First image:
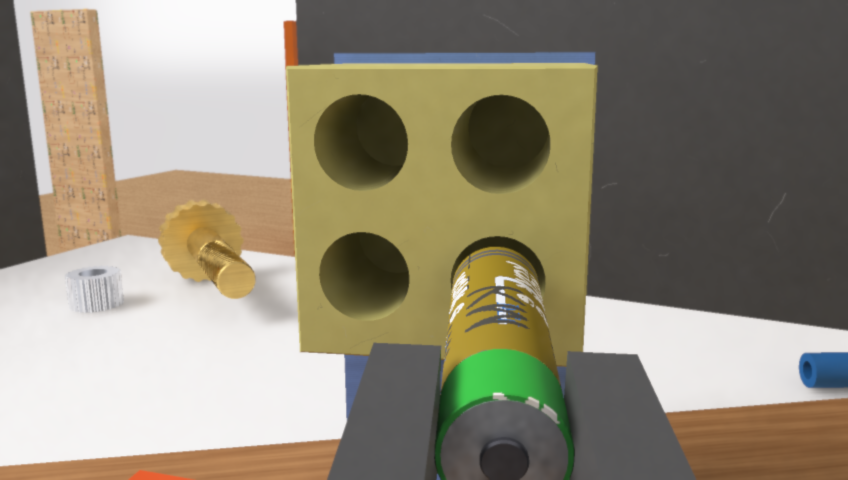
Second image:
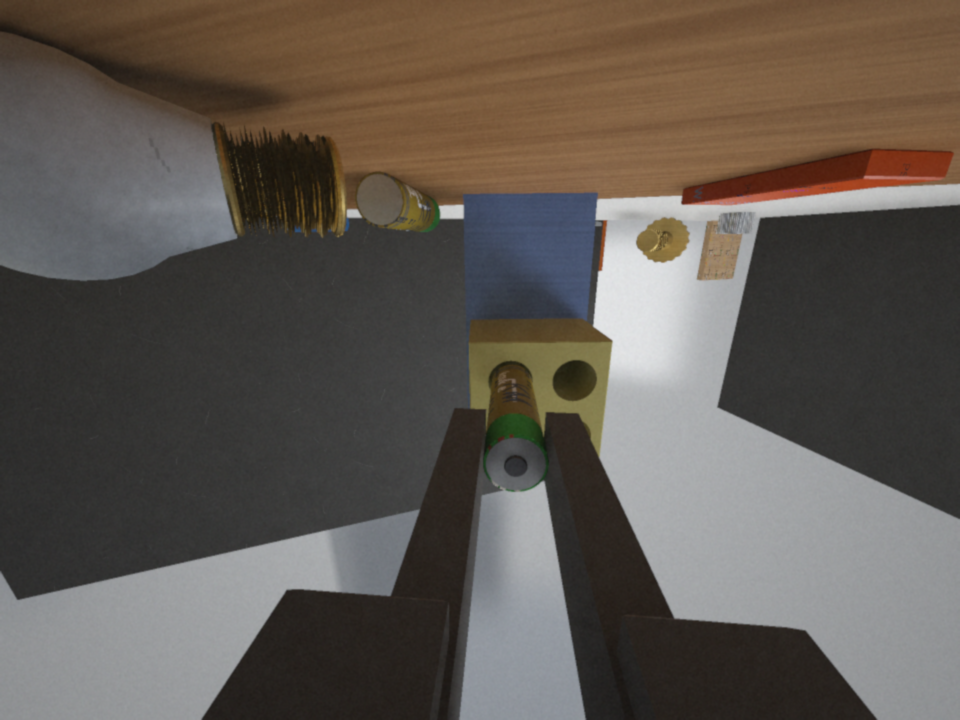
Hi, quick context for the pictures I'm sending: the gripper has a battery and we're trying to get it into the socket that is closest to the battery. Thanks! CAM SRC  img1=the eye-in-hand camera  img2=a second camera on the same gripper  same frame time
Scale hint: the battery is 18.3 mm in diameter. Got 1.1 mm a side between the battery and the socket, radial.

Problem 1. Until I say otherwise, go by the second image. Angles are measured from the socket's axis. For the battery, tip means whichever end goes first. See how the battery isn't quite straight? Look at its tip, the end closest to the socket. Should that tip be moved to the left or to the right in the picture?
Left
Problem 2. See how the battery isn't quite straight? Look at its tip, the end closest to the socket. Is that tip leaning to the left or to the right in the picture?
Right
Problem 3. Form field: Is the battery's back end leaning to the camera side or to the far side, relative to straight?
The back end leans 3.3° to the camera side.
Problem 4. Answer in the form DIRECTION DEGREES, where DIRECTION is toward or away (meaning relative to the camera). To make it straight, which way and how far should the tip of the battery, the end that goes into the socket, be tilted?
toward 3.3
